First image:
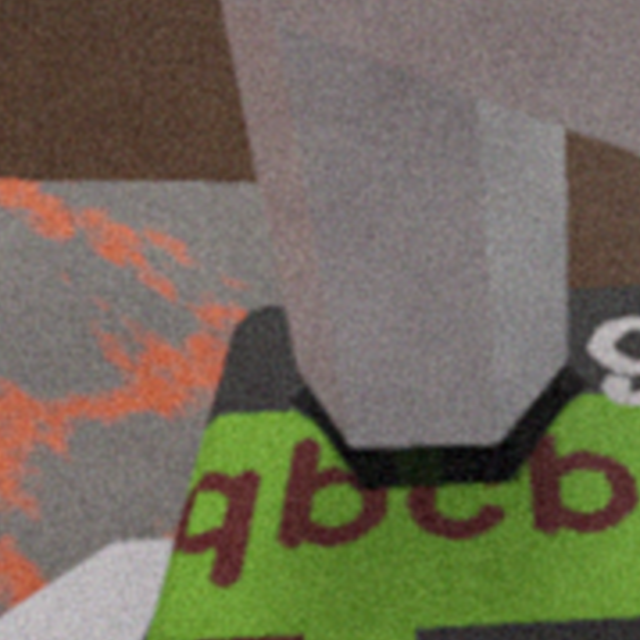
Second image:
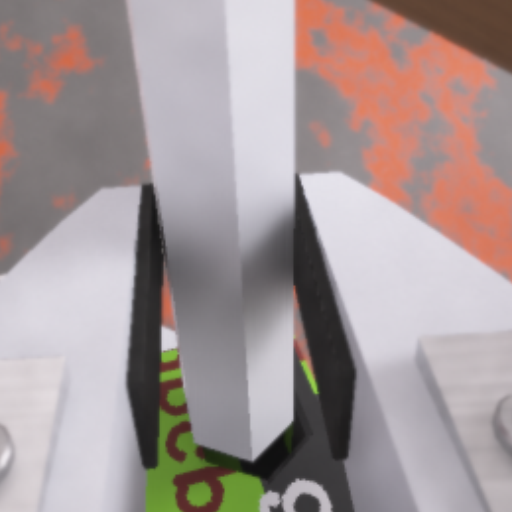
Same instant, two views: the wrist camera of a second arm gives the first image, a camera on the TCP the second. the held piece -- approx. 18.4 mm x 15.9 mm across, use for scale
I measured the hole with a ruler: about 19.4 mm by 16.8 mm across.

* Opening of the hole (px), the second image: (247, 416)
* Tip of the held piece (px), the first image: (432, 377)
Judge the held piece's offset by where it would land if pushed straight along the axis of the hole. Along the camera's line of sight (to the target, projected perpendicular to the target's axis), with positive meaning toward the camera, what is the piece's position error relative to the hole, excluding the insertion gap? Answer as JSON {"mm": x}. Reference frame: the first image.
{"mm": 2}
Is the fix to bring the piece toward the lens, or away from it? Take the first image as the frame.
Away from the lens, 2 mm.
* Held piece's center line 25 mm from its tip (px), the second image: (229, 303)
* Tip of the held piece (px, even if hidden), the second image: (237, 408)
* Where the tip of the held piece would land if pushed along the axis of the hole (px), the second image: (237, 418)
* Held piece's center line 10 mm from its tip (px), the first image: (419, 256)
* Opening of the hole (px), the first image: (437, 393)
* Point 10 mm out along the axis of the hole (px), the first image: (425, 278)
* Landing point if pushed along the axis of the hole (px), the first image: (436, 408)
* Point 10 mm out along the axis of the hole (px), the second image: (245, 379)
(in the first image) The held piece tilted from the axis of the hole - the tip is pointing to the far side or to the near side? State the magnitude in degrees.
1° to the far side
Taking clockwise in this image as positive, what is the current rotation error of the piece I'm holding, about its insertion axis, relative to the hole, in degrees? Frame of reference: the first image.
+2°
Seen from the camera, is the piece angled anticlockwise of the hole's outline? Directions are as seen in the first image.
No
